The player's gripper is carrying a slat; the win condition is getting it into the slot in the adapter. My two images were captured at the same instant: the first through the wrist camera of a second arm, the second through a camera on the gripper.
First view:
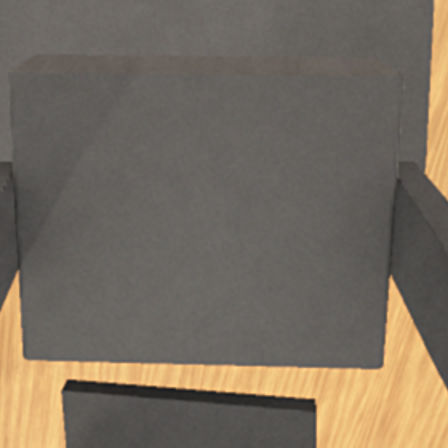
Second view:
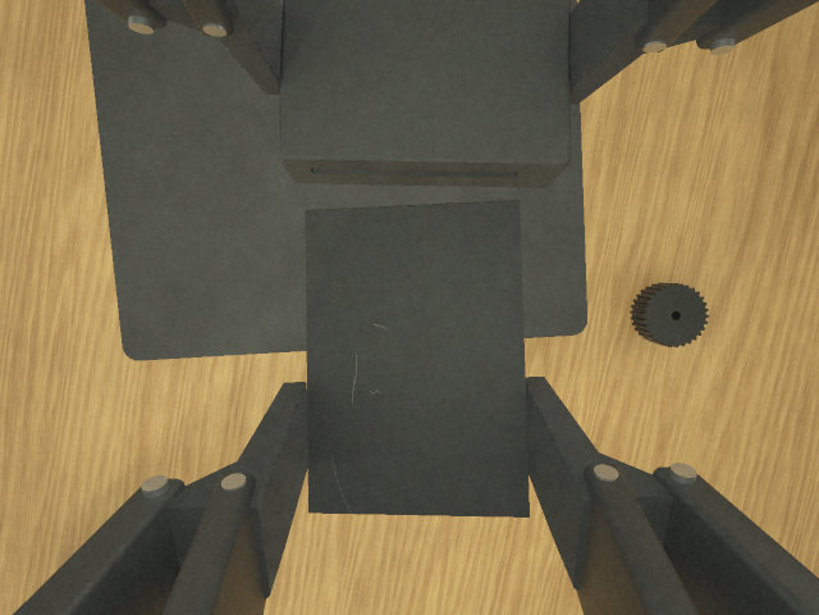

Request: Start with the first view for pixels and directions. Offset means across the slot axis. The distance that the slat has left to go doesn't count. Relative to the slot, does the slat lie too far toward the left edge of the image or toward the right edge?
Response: It lies too far toward the left edge.
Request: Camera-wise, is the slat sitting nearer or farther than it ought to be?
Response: nearer
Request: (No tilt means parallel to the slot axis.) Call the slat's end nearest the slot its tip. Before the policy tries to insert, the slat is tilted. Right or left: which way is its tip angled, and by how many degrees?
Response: Left, 2 degrees
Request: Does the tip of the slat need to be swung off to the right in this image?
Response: Yes.
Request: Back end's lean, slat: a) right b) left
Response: a
